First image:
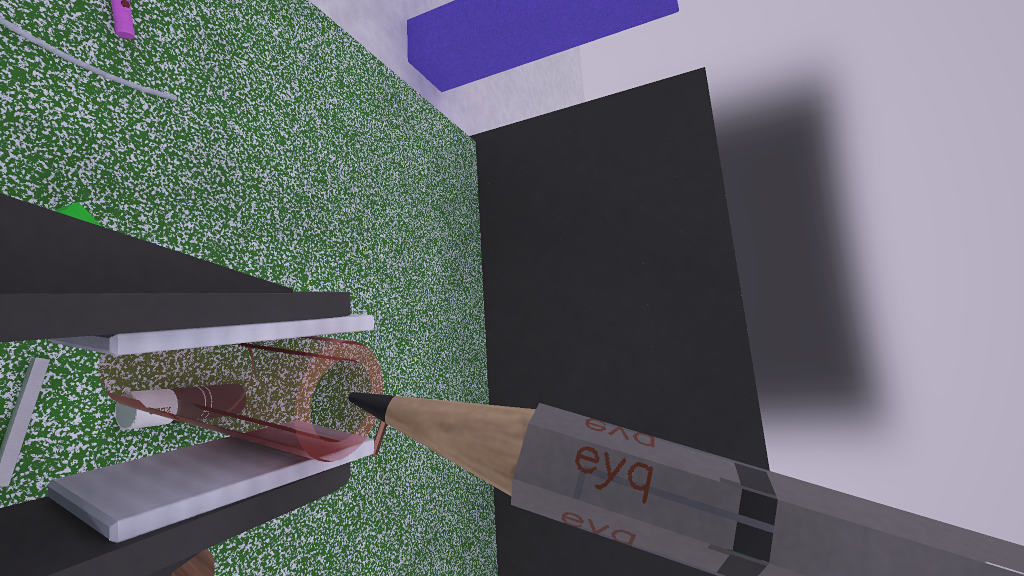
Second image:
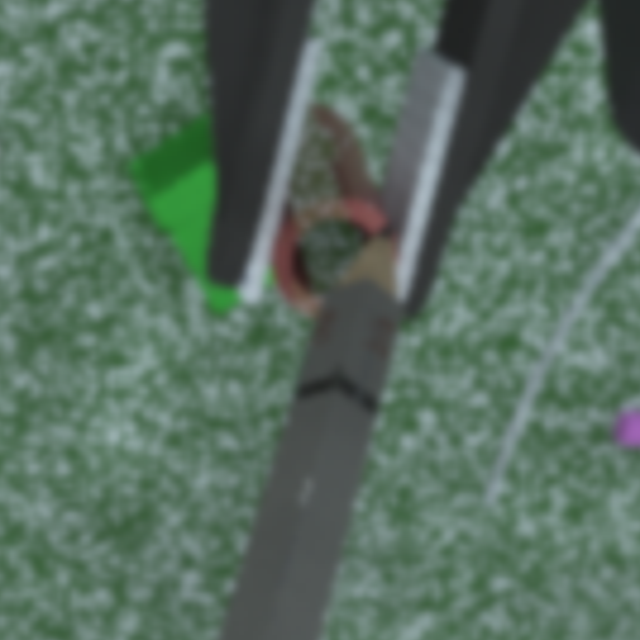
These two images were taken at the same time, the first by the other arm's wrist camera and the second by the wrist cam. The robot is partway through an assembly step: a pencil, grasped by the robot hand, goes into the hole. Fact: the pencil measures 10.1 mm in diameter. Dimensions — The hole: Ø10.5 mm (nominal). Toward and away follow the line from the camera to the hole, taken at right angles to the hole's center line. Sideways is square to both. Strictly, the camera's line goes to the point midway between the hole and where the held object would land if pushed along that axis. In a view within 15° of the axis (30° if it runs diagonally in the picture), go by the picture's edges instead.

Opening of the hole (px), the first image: [343, 400]
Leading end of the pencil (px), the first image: [350, 396]
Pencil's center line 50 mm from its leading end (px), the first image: [858, 558]
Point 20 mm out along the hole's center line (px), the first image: [477, 427]
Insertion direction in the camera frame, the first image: [-0.89, -0.05, 0.46]
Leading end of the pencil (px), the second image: [386, 227]
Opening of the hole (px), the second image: [334, 259]
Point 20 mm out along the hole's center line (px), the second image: [351, 317]
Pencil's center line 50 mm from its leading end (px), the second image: [316, 477]
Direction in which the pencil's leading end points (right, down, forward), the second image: [0.27, -0.68, 0.69]
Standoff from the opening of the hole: 8.5 mm
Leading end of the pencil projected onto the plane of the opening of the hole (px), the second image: [378, 204]
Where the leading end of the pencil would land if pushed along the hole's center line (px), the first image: [295, 385]
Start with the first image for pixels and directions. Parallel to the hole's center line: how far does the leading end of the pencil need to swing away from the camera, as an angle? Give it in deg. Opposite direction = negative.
17
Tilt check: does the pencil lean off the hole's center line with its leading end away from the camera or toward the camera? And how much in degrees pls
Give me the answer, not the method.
Toward, 17°
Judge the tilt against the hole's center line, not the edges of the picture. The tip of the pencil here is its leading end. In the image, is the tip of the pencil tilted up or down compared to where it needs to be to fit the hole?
up
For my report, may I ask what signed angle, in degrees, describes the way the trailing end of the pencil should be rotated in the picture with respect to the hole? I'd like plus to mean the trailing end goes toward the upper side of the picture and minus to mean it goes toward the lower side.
+6°
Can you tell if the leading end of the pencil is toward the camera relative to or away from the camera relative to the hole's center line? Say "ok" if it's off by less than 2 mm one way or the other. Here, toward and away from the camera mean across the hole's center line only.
Toward
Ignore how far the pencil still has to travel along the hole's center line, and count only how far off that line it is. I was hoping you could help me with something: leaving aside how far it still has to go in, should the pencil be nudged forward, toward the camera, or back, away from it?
back
